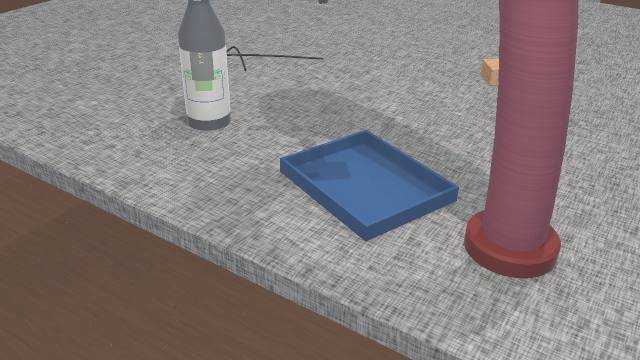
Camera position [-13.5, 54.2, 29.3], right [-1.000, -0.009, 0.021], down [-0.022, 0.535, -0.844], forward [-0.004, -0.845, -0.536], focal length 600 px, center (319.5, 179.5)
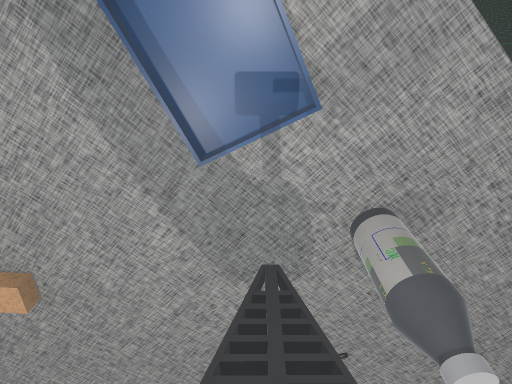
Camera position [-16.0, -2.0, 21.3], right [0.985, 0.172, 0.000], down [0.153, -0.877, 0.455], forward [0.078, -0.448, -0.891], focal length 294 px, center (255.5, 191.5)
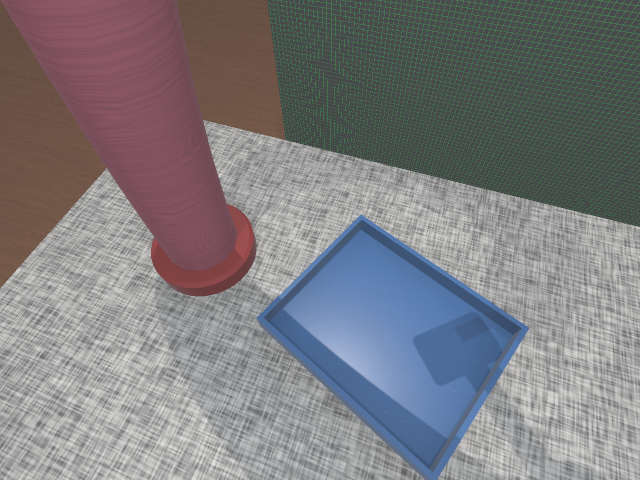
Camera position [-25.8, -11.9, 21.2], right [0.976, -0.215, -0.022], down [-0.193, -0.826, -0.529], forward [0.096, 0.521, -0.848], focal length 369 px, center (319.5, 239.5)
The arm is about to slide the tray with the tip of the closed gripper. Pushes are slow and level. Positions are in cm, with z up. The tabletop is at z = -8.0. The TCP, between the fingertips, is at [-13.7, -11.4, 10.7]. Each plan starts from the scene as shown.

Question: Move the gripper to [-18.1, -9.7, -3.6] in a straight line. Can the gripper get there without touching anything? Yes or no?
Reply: Yes

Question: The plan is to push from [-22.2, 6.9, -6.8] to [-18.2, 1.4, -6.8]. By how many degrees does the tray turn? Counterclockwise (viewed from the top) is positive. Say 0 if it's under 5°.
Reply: -14

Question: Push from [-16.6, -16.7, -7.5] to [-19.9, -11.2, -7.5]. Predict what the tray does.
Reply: It slides, and turns clockwise by about 10° (seen from above).

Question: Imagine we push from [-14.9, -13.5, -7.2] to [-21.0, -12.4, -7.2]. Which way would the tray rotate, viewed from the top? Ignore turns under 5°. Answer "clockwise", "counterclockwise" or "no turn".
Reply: clockwise

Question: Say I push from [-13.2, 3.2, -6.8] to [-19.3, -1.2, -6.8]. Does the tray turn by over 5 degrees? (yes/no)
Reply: yes
